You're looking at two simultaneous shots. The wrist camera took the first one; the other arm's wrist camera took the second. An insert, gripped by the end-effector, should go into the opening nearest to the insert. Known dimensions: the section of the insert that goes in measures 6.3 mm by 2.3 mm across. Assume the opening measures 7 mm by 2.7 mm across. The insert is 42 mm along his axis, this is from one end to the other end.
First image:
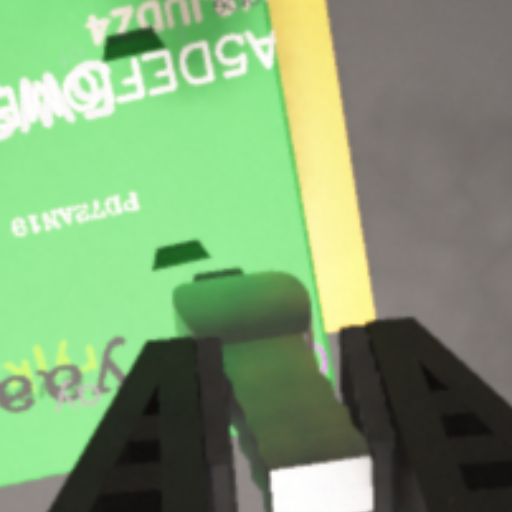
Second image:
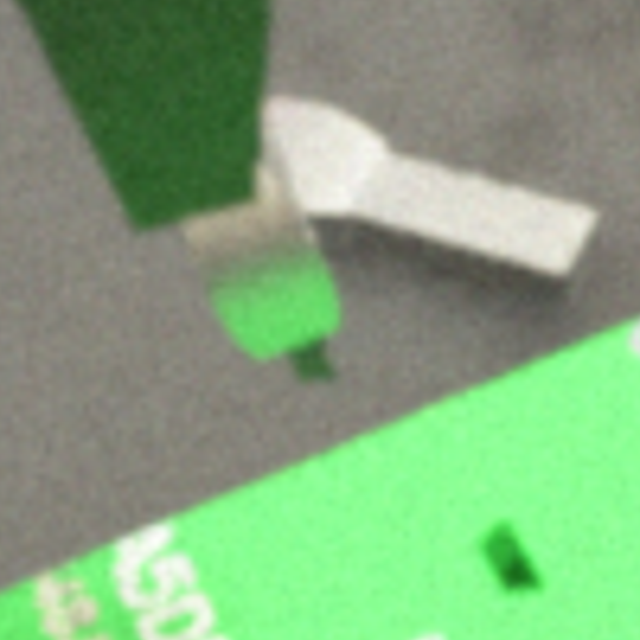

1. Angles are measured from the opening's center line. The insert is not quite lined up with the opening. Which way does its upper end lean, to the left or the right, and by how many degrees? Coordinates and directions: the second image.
To the left, 5°
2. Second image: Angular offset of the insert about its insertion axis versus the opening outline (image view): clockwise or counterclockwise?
clockwise
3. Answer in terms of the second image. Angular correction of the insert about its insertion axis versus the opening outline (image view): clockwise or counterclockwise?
counterclockwise
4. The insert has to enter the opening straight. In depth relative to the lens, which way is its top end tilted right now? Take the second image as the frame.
Away from the lens
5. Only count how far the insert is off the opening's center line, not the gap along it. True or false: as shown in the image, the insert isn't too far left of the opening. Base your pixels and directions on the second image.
False
